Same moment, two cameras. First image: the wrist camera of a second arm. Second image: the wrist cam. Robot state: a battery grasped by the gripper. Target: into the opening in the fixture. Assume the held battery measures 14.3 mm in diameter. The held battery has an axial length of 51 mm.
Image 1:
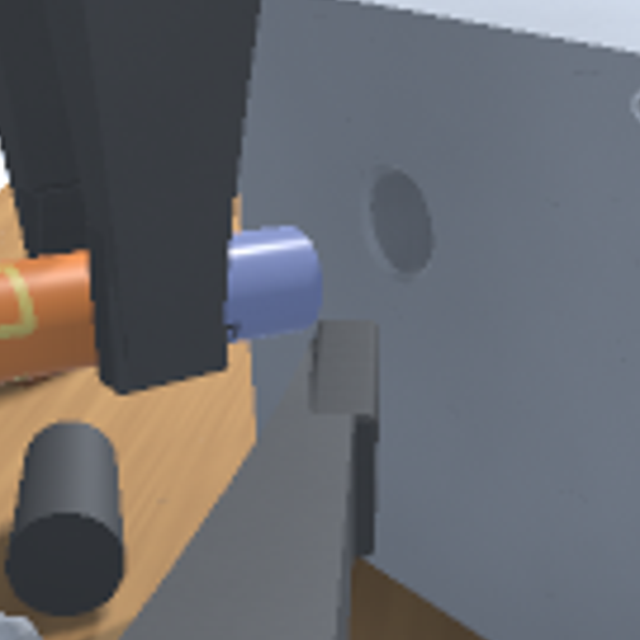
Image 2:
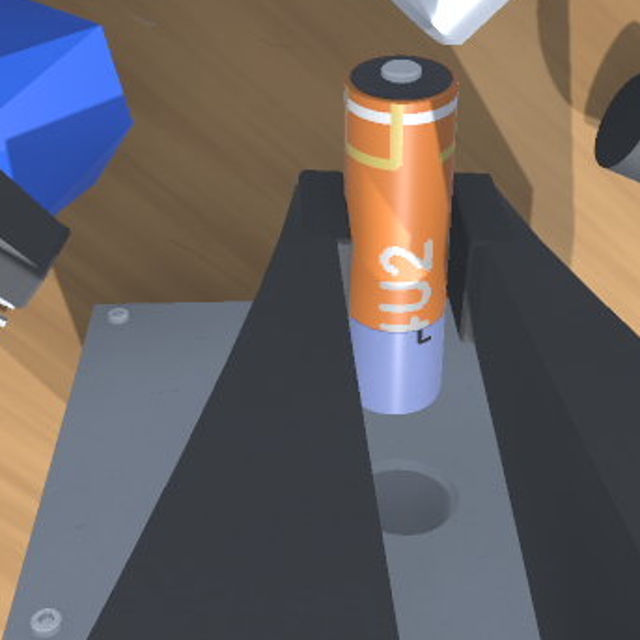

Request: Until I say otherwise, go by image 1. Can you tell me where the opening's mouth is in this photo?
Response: x=395, y=223

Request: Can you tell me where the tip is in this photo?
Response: x=295, y=278

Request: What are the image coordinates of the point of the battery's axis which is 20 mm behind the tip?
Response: x=162, y=298

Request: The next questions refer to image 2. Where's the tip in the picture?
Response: x=391, y=383

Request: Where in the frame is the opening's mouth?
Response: x=401, y=495

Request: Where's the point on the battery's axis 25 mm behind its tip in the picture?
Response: x=396, y=242

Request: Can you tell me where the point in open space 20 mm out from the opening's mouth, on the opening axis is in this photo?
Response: x=405, y=385

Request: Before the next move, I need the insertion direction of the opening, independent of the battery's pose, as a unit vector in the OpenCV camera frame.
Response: [0.03, 0.91, 0.42]

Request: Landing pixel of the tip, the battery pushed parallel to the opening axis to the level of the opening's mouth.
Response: x=389, y=480

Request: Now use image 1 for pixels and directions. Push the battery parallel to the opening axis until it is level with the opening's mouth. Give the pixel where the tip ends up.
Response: x=402, y=250

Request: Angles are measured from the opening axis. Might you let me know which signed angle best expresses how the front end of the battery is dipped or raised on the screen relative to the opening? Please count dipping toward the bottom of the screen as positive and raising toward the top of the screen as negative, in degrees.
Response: +5°

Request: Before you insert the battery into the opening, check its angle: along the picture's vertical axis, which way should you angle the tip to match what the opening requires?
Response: Up

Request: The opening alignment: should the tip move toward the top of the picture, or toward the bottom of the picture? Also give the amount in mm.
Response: up, 3.9 mm

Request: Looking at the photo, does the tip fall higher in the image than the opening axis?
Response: no

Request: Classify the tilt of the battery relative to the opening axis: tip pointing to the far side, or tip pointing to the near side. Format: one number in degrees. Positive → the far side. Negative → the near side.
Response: 2

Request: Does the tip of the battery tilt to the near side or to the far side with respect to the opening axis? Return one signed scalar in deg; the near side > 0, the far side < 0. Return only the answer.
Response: -2

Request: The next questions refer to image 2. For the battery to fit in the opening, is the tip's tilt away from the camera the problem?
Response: Yes

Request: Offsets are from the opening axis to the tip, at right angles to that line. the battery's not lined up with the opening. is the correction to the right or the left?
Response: to the right

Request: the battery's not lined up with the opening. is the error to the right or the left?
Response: to the left
